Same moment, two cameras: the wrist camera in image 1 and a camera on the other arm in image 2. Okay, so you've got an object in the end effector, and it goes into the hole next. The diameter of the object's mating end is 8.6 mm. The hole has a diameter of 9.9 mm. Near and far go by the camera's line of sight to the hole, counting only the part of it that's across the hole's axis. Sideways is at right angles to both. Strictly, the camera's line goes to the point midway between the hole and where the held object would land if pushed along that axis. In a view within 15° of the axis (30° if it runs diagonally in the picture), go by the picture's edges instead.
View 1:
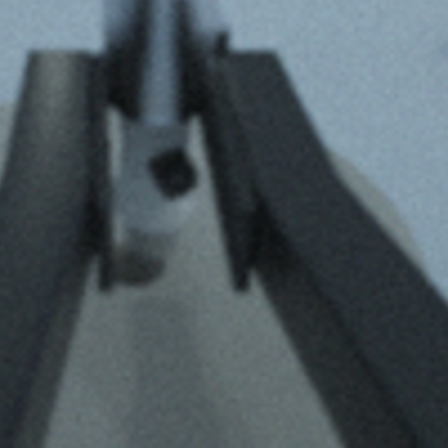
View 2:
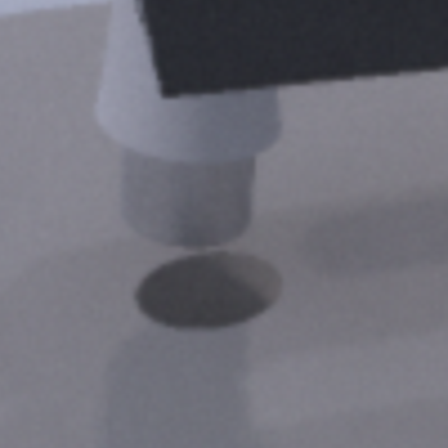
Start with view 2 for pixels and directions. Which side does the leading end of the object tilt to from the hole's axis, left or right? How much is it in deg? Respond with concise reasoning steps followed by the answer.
Leading end at [186, 216]
10 mm back along its center line: [191, 89]
If it were straight, that would be at [161, 90]
The difference has a component of 29.3 px right
At about 15.76 px/mm, that's 29.3 / 15.76 = 1.9 mm
Its tail end leans asin(1.9 / 10) = 11° that way, so its leading end points left
Answer: left, 11°
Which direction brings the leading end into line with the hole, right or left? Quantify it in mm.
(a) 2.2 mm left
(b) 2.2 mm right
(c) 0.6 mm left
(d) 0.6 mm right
d
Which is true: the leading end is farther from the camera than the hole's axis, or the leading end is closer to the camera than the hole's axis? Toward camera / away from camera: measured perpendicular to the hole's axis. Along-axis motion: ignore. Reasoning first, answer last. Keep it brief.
View 2: leading end at [186, 216], hole at [209, 290]
View 1: leading end at [151, 236], hole at [133, 263]
Let g be the gap along the axis, d the offset away from view 2's camera, and s the offset to the right in view 2
s ≈ -0.6 mm
In view 2 it looks 5.3 mm out along the axis: 0.84 g + 0.54 d = 5.3
In view 1 it looks 2.7 mm across the axis (right is positive): 1.0 d + 0.04 s = 2.7
Solving: g = 4.6 mm, d = 2.7 mm
Answer: farther
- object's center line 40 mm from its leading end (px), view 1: [158, 26]
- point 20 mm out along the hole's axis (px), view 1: [135, 149]
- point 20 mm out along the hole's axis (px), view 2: [161, 35]
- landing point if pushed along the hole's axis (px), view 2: [196, 270]
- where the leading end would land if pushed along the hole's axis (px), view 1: [150, 261]
